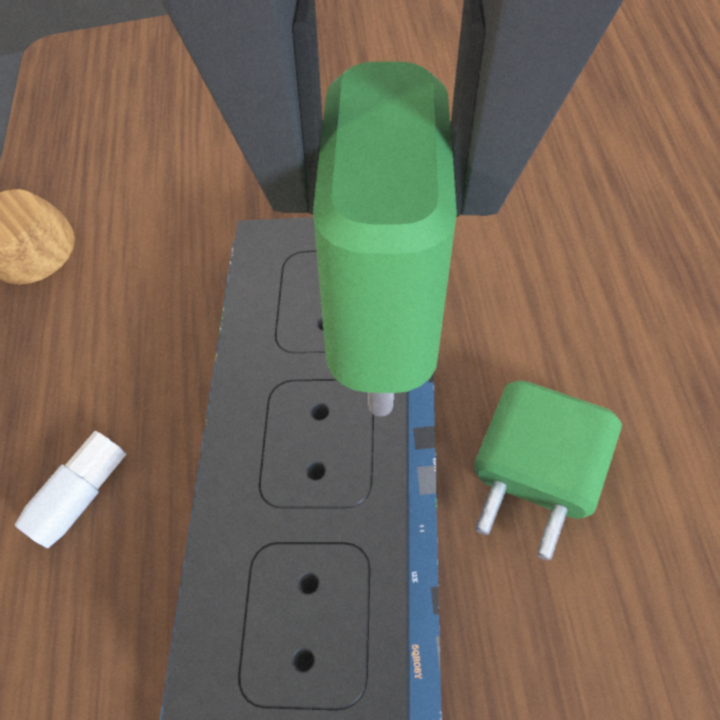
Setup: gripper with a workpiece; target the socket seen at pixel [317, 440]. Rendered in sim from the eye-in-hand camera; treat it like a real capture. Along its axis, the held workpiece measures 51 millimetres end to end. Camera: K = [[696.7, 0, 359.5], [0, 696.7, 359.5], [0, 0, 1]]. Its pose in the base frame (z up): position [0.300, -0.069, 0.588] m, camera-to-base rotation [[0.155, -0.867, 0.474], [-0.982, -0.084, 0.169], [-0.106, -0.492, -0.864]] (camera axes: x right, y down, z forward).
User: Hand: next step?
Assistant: Swing the workpiece's tail end 7° to the left and 5° toward the viewer, pivoting on its tip. Shift the workpiece 19.0 mm to the left and 24.0 mm away from the viewer. Then slide it straight in.
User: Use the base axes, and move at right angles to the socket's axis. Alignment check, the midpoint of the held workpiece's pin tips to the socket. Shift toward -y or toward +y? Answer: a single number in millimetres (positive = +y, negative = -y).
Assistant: +27.3
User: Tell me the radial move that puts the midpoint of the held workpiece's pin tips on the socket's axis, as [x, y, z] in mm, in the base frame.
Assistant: [13.8, 27.3, 0.0]
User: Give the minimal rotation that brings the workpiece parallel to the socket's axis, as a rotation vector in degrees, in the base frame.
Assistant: [-4, -7, 0]
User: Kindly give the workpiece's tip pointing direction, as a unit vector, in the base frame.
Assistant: [-0.13, 0.07, -0.99]
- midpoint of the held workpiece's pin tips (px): (381, 364)
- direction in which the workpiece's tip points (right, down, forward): [0.01, 0.59, 0.81]
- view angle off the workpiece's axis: 36°
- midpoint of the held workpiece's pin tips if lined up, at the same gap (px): (258, 293)
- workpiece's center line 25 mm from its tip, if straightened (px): (368, 286)
